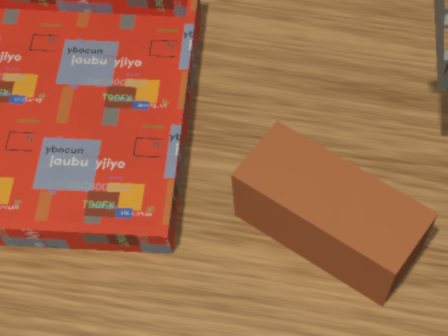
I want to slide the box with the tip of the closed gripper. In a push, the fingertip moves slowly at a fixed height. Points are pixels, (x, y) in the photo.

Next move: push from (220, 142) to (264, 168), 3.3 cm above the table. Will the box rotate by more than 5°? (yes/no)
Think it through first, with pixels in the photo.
In the photo, it goes mostly right.
The center of mass is at (330, 214). Projected to the push's height, it's at (331, 208).
The push's line passes through the center of mass.
Pushing right, through the center of mass, slides it with almost no turn.
Answer: no
